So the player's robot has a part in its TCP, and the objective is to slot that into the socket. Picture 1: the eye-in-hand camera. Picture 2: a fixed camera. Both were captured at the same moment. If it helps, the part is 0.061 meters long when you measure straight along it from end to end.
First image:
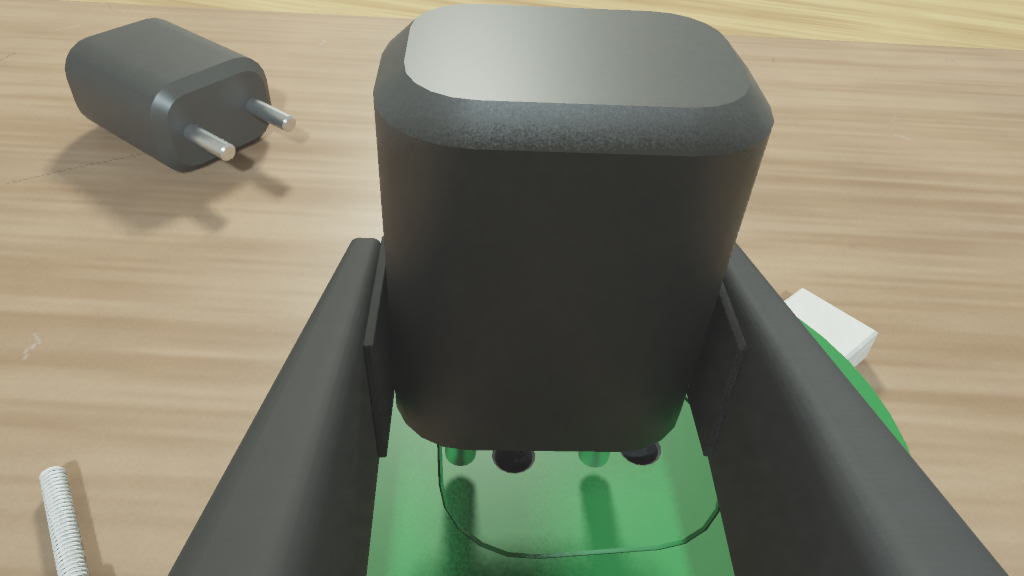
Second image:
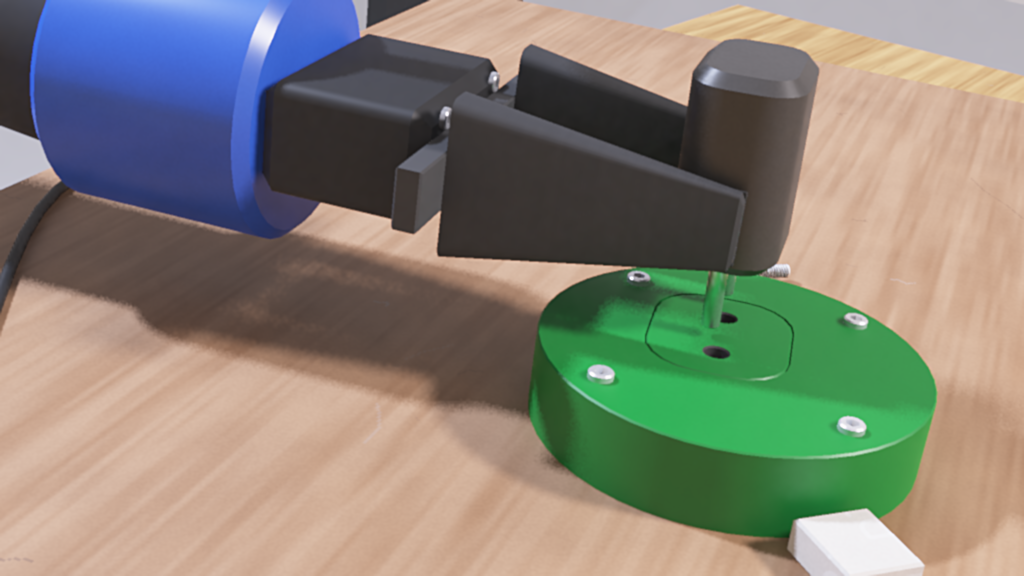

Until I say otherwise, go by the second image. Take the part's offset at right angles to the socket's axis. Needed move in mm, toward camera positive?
8 mm
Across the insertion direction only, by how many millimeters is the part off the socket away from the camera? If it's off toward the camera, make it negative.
+8 mm
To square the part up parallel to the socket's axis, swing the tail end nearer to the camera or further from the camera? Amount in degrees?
further, 1°
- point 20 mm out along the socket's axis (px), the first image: (591,358)
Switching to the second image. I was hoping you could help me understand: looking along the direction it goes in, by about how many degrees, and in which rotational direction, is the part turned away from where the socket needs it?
4° clockwise
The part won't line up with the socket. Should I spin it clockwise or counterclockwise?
Spin it 4° counterclockwise.
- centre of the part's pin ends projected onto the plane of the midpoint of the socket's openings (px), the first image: (526,466)
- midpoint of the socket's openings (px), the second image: (720,334)
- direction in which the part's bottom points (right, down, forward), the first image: [-0.05, 0.75, 0.66]
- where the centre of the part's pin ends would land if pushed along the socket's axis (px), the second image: (715,318)
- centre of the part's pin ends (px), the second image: (716,309)
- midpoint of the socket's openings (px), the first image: (577,451)
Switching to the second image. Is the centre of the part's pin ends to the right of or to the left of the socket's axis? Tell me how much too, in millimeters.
left, 2 mm
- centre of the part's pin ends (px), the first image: (527,456)
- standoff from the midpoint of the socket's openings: 3 mm
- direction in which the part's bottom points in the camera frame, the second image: [-0.09, 0.90, 0.43]
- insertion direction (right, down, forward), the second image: [-0.11, 0.90, 0.42]
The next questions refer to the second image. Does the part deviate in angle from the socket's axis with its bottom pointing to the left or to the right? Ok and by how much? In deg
right, 1°
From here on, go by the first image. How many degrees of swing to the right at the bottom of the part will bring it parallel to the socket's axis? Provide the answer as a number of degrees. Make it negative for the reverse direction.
1
